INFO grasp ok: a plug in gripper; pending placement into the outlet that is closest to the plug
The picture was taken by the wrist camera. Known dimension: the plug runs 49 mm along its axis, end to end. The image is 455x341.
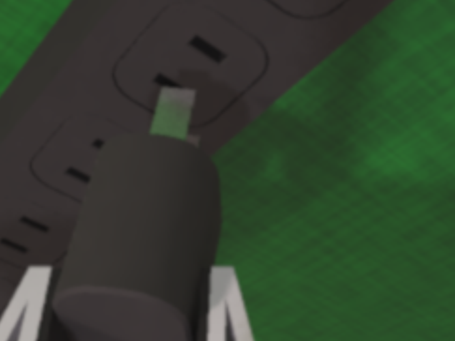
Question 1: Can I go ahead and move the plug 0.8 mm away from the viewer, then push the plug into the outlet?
Not yet. That move goes the wrong way. Swing the plug's back end 3.9 degrees to the right and 3.9 degrees toward the viewer, pivoting on its tip. Roll it 39.0 degrees clockwise, as seen from its back end. Shift the plug 0.8 mm toward the viewer. Then guide it straight in.
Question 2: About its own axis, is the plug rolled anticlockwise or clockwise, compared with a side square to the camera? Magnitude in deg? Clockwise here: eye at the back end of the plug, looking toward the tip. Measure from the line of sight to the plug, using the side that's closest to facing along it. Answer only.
anticlockwise, 14.0 degrees
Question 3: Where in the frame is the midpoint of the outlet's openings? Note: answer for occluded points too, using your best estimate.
(189, 70)
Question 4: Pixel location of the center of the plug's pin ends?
(182, 113)
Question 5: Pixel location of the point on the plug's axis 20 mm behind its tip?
(162, 196)
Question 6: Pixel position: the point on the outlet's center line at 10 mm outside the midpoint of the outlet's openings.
(184, 104)
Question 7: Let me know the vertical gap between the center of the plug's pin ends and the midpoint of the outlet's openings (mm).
11.6 mm
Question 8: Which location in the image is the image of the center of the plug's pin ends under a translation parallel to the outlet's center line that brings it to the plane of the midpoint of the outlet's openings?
(188, 73)
